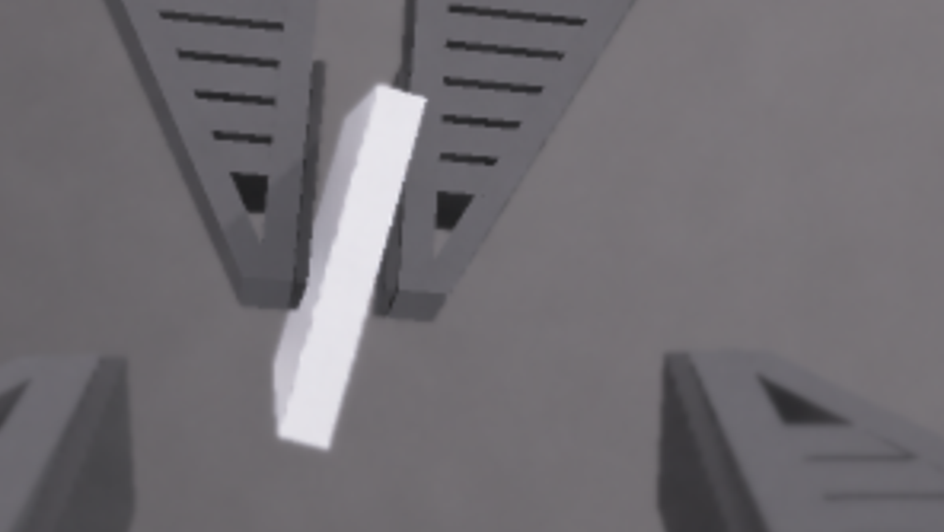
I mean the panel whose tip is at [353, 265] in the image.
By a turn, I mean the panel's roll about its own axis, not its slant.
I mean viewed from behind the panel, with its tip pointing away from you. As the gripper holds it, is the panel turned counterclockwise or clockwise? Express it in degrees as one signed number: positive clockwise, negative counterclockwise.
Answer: -10.5
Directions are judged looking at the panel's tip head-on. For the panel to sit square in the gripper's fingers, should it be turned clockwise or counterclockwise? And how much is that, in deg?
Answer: Counterclockwise, 10.5°
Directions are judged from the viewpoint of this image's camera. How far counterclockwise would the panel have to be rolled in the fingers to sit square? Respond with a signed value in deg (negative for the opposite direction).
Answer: 10.5
